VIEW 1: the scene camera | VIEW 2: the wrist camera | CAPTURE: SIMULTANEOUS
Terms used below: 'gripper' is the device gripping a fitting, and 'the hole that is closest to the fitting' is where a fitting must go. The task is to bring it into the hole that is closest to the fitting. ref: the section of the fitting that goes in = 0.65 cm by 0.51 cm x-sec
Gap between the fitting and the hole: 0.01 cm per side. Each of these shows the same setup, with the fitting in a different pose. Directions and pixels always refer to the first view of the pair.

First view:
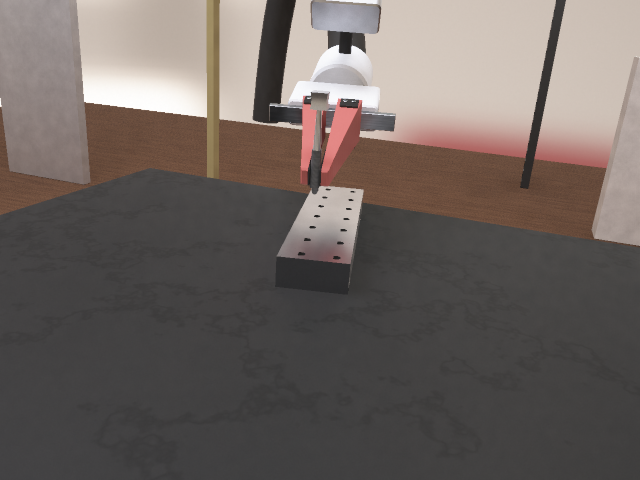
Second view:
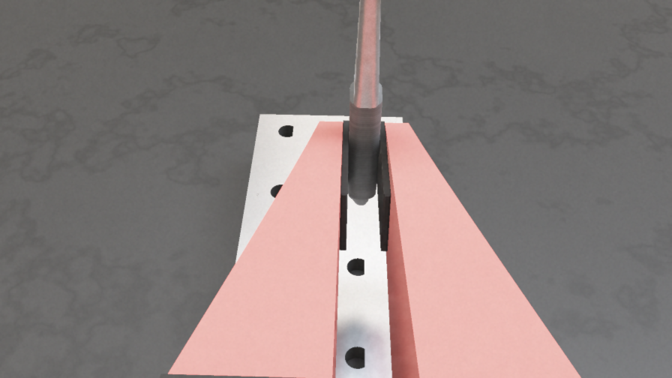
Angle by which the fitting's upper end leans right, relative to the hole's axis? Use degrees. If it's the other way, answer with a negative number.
0
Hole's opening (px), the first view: (311, 227)
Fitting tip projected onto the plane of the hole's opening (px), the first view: (311, 227)

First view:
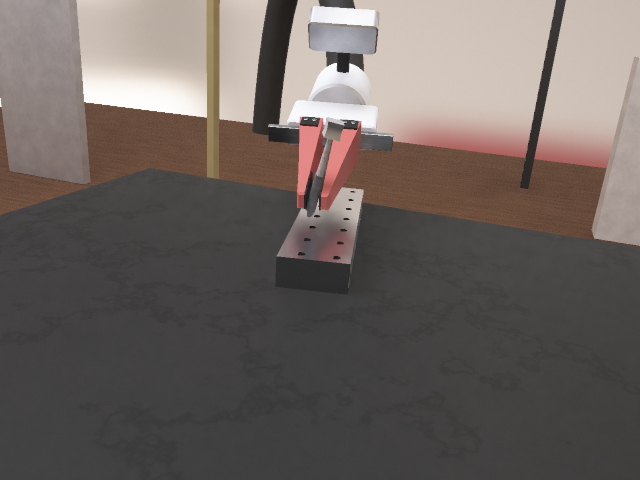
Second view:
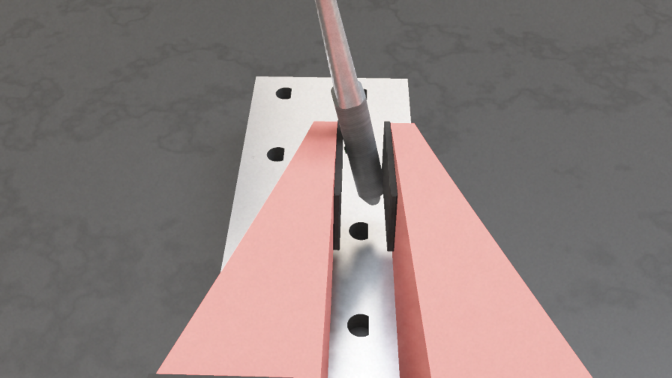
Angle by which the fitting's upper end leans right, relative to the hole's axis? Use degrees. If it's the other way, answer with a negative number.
+12
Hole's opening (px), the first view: (311, 227)
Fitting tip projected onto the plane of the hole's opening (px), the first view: (307, 227)

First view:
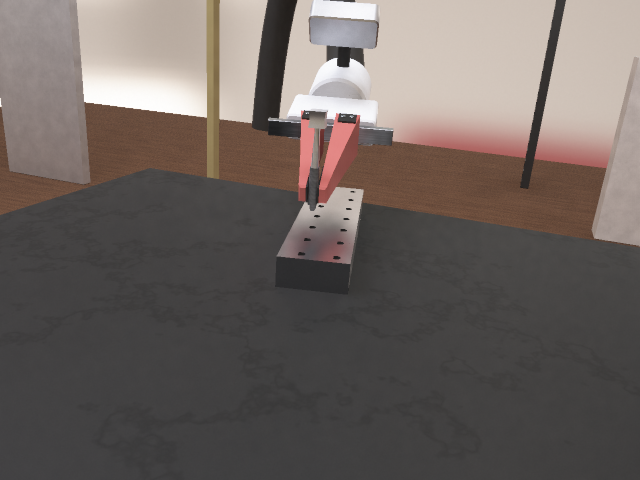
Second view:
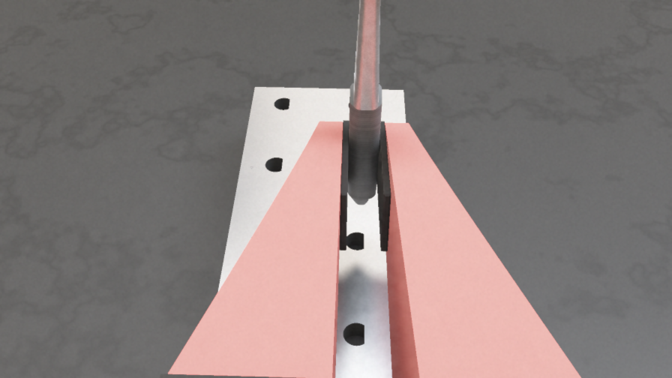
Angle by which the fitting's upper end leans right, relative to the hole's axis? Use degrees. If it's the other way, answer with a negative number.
0
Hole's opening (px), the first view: (311, 227)
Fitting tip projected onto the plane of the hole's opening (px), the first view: (310, 227)
